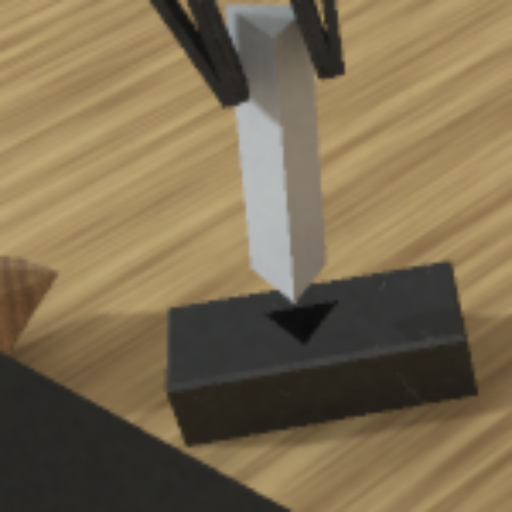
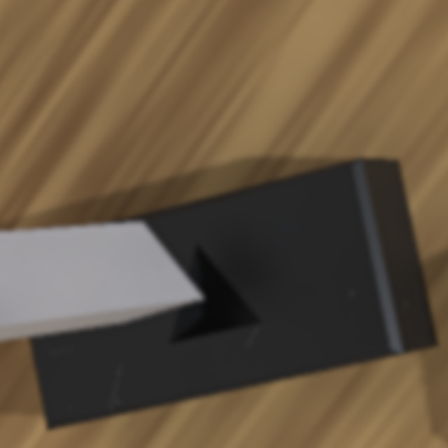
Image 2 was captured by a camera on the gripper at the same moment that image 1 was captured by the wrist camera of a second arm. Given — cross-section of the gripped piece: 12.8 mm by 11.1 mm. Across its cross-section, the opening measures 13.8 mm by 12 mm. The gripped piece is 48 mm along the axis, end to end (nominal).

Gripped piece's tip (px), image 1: (290, 278)
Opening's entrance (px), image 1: (302, 319)
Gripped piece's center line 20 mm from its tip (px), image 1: (282, 176)
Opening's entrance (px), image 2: (208, 303)
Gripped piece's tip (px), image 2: (155, 280)
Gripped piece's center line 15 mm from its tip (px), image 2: (69, 291)
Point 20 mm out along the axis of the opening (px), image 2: (125, 313)
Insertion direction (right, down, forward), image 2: [0.33, 0.00, 0.94]
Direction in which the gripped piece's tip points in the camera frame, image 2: [0.47, -0.03, 0.88]
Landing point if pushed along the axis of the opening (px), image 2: (201, 276)
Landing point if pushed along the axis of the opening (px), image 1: (305, 330)
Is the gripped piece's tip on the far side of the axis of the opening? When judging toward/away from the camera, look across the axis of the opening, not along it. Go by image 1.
No
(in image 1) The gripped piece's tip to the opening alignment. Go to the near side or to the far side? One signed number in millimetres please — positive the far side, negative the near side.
3.6
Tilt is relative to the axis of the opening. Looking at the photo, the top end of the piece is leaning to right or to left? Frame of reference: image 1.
right
